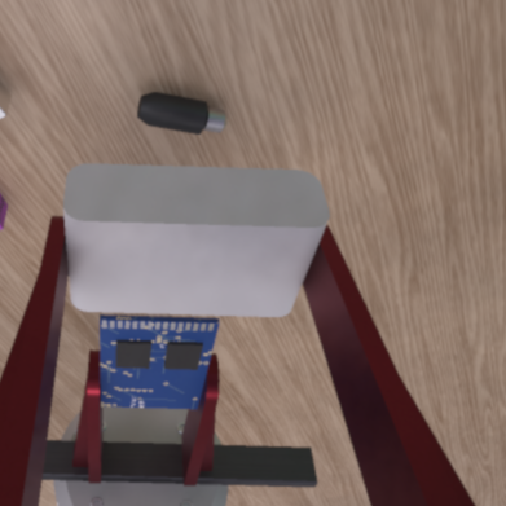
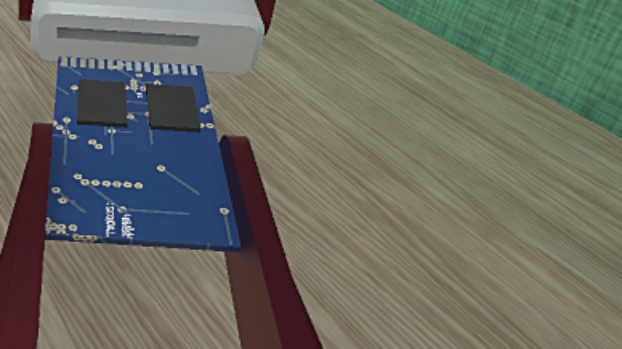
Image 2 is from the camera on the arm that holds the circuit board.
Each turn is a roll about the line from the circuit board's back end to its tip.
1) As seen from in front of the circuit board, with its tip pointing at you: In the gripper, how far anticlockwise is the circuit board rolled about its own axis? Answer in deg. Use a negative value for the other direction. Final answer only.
0.0
